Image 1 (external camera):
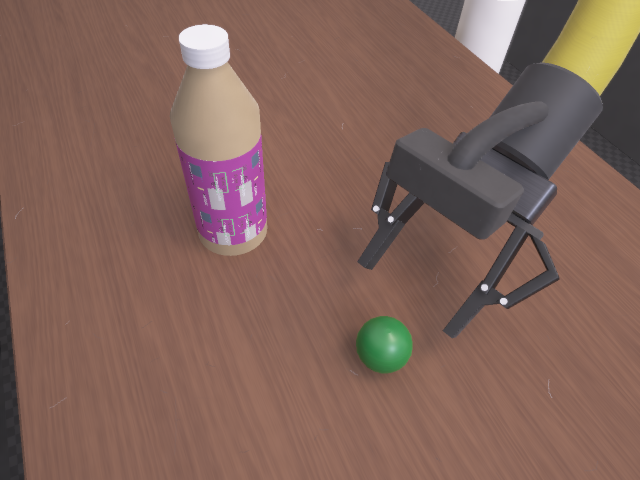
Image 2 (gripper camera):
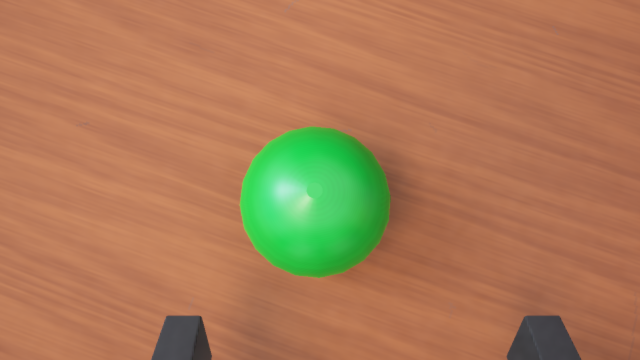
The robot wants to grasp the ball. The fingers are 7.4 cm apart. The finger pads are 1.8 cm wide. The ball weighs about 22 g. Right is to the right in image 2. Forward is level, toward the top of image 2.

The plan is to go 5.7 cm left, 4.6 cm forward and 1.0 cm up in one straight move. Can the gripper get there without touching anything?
No.
